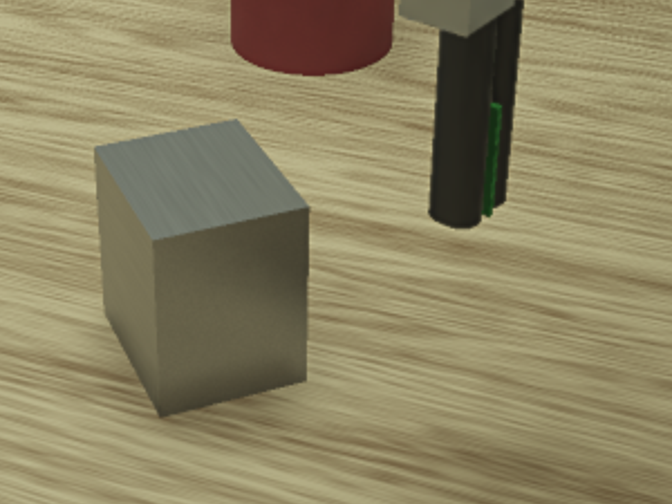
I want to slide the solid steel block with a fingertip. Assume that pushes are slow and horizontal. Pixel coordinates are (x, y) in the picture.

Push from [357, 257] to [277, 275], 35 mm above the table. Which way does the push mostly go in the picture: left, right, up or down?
left

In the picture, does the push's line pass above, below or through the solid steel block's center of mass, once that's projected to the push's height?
Below it

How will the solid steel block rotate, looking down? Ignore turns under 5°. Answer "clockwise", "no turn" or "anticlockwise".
clockwise
